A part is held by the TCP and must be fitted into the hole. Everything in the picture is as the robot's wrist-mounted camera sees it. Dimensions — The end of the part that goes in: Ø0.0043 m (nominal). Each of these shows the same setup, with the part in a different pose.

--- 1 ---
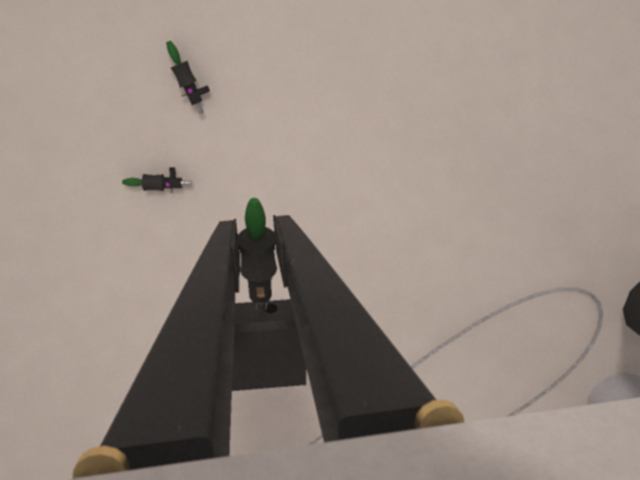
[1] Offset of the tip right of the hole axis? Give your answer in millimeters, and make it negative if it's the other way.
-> -3.7
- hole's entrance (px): [271, 308]
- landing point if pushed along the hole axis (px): [261, 309]
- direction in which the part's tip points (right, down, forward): [-0.02, 0.75, 0.66]

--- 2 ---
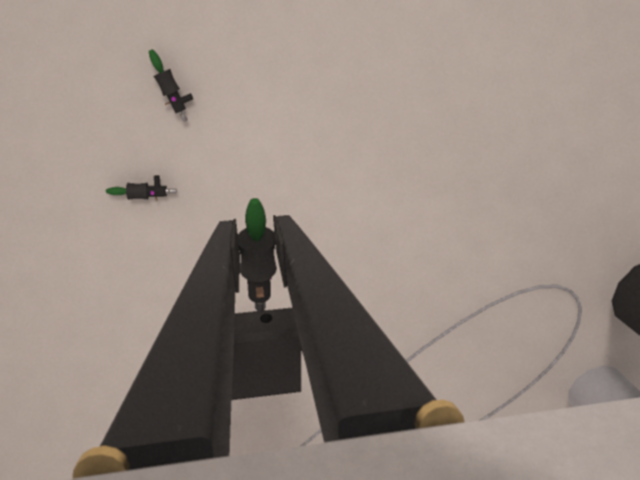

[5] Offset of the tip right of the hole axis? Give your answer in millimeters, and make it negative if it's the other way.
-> -2.0
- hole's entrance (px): [266, 318]
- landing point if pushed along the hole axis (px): [261, 316]
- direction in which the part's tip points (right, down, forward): [-0.04, 0.74, 0.67]

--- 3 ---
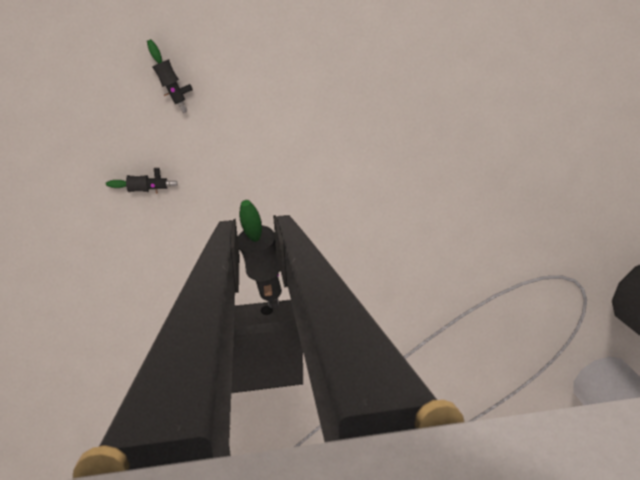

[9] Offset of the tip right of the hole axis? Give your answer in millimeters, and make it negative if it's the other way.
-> 3.0
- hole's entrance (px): [266, 310]
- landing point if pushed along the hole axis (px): [274, 305]
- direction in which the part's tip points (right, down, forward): [0.12, 0.71, 0.70]

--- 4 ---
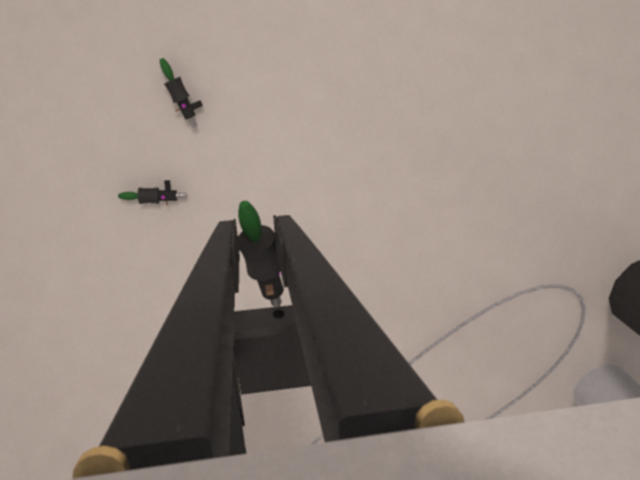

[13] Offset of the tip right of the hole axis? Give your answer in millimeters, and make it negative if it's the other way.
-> -0.4
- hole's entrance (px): [278, 314]
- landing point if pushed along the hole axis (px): [278, 321]
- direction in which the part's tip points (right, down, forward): [0.15, 0.69, 0.71]

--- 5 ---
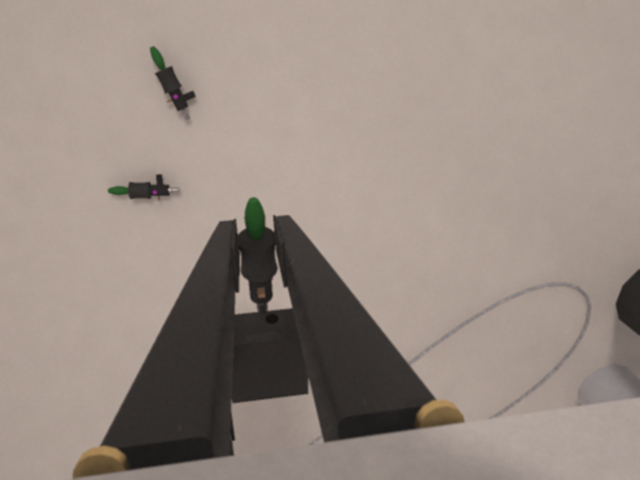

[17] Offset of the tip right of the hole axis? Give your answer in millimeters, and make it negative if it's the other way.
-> -3.2
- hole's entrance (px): [272, 318]
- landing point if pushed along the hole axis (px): [262, 310]
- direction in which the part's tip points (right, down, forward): [-0.01, 0.76, 0.65]

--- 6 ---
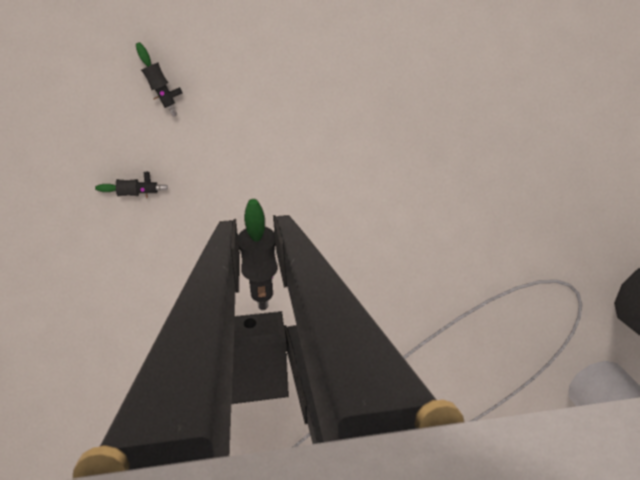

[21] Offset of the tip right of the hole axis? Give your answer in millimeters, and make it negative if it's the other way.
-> 5.7
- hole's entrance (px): [249, 323]
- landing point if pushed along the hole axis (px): [263, 308]
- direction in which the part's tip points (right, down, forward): [0.00, 0.73, 0.68]
